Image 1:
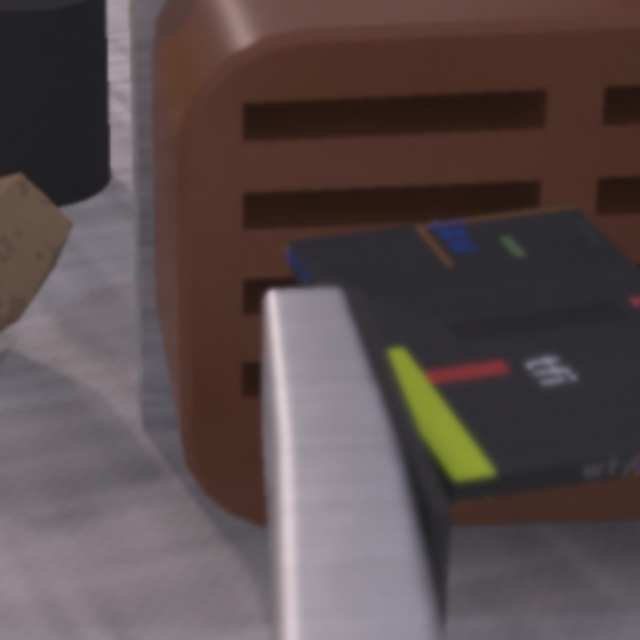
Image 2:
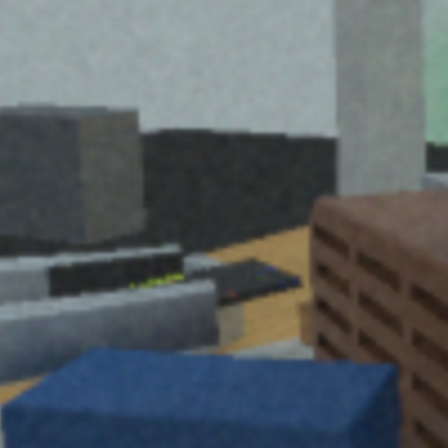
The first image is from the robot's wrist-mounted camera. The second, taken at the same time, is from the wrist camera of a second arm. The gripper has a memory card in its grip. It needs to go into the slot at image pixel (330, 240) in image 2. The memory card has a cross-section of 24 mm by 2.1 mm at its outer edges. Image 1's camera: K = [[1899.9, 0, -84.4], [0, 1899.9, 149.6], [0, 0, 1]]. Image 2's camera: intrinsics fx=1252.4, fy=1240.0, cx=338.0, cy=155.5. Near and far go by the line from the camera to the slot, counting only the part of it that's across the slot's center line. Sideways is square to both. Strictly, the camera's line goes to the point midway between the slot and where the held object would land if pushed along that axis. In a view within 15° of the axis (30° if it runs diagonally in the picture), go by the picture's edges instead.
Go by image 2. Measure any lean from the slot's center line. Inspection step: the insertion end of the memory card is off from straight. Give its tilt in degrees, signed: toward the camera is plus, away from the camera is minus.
-10°

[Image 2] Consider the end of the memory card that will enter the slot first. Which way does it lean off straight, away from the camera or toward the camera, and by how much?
Away from the camera, 10°

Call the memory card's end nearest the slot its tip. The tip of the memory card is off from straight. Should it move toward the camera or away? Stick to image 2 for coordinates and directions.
toward

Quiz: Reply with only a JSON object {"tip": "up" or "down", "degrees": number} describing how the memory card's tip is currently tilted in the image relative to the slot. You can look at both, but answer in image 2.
{"tip": "up", "degrees": 8}

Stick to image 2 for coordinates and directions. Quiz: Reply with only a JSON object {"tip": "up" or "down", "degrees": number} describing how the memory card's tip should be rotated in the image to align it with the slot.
{"tip": "down", "degrees": 8}

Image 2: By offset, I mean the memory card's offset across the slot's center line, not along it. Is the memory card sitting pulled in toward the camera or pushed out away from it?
Pushed out away from the camera, 1 mm.

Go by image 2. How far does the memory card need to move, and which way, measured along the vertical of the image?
5 mm toward the top

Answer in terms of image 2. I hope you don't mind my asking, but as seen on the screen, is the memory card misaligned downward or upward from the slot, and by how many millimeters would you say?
Downward, 5 mm

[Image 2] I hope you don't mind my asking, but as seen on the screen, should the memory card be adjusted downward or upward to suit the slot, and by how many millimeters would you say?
Upward, 5 mm
